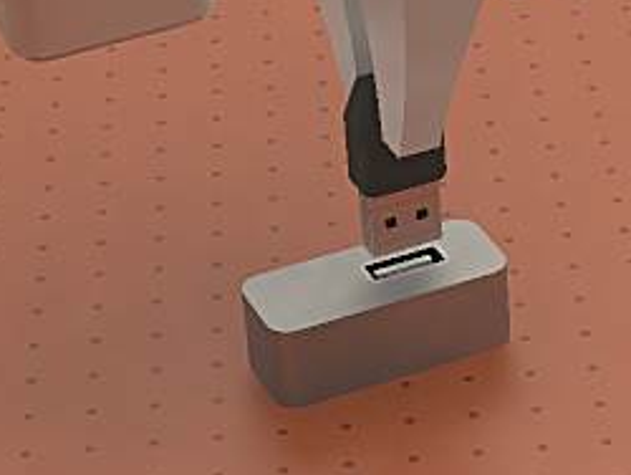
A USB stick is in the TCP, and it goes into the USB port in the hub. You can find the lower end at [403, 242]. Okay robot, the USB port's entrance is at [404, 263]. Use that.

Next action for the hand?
It's lined up and straight, so slide it straight in.
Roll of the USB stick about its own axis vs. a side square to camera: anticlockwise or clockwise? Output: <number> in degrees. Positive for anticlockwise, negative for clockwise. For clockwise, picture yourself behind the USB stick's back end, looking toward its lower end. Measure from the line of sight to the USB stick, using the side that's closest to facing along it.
+21.1
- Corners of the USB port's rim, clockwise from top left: [363, 266], [433, 246], [445, 260], [375, 281]
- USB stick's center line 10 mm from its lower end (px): [398, 188]
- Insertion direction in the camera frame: [0.04, 0.86, 0.52]
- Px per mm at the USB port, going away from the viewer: 3.4
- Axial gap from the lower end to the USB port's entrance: 4.0 mm
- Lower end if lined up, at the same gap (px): [403, 242]
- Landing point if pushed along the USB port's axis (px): [404, 263]
